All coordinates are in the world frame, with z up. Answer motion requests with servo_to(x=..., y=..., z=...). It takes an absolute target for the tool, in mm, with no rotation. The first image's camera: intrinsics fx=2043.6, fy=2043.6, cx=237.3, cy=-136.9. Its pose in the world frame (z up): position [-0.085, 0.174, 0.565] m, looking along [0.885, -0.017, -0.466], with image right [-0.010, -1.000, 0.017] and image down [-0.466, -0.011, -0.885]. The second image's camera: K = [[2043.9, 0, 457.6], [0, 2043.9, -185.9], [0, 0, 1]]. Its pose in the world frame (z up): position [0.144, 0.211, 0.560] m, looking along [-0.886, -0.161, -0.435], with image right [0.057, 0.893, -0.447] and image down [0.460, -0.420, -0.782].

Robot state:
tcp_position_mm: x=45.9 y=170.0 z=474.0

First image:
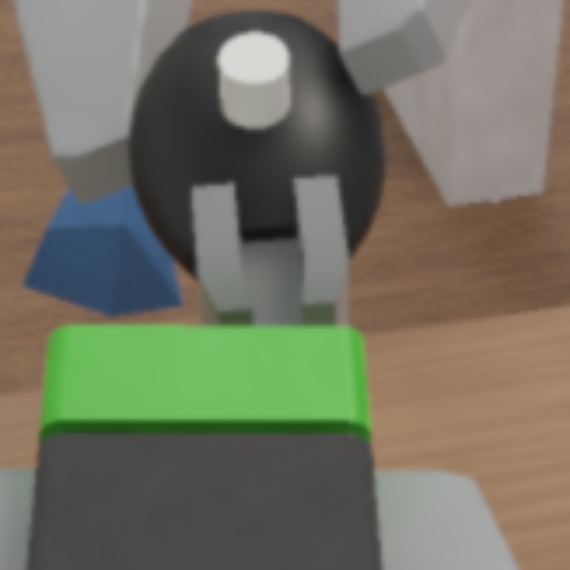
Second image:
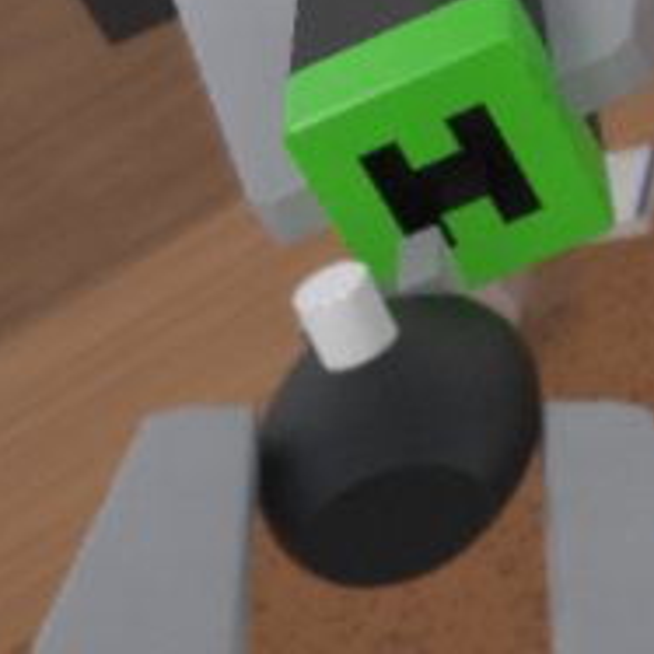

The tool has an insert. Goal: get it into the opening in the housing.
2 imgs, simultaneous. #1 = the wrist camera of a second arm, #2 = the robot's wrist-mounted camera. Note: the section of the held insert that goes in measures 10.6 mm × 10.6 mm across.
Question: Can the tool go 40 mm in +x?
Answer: servo_to(x=85.9, y=170.0, z=474.0)
